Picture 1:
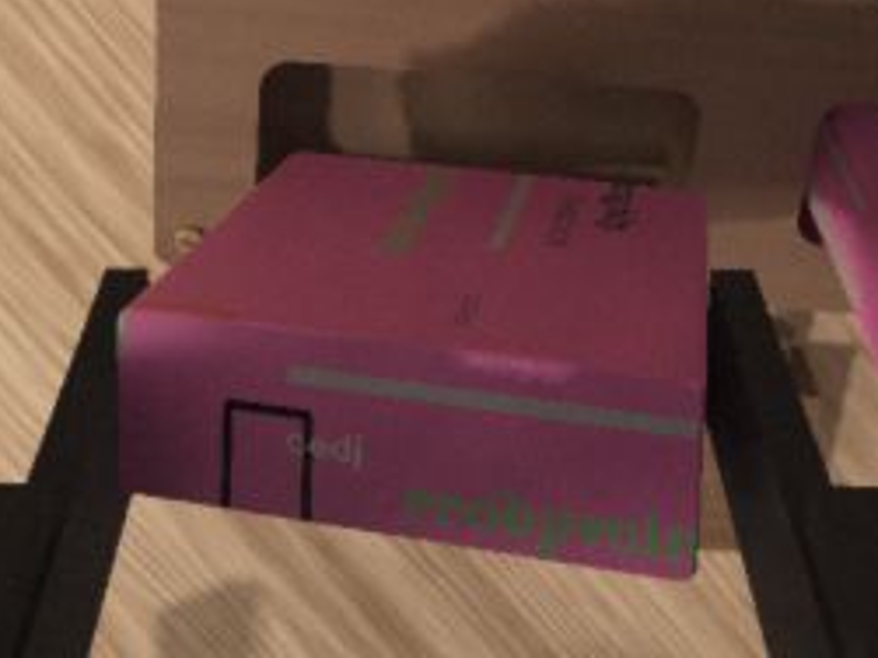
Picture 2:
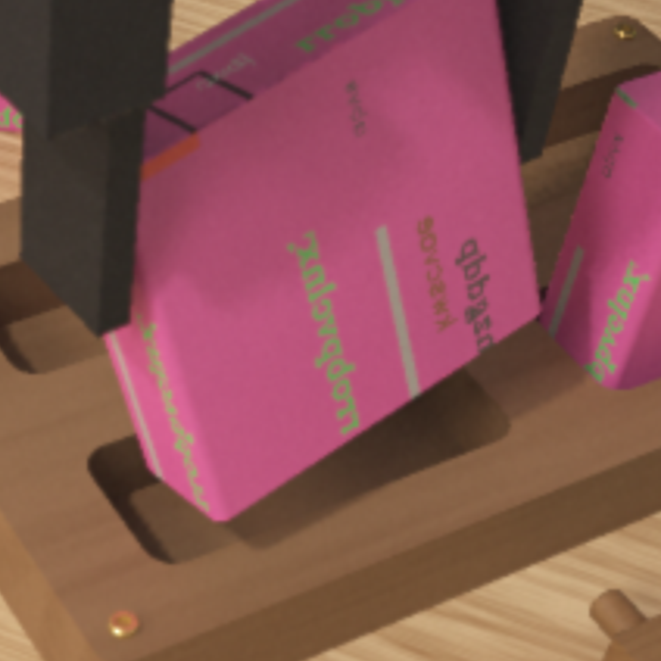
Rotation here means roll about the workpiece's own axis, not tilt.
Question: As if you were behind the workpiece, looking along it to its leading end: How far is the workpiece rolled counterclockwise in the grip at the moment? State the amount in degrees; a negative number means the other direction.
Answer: -1.9
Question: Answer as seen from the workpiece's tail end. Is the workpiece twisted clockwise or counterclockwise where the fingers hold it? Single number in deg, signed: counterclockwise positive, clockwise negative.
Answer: -1.9
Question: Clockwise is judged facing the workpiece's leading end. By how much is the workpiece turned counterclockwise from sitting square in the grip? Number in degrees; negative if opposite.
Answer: 1.9
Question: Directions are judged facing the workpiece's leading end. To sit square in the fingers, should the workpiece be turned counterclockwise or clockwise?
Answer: clockwise
